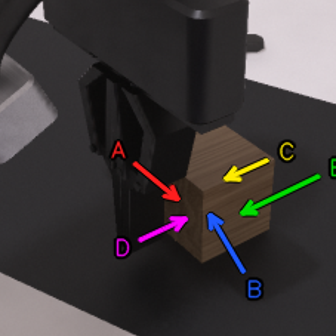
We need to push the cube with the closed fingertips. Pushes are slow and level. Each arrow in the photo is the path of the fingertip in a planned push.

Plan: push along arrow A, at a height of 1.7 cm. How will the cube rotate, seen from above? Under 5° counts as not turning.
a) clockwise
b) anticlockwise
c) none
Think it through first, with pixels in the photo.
The push goes from (135, 164) to (177, 198).
In the photo, it goes mostly right.
The center of mass is at (210, 189). Projected to the push's height, it's at (209, 199).
The push's line passes below the center of mass.
Pushing right, below the center of mass, turns it counterclockwise.
Answer: b
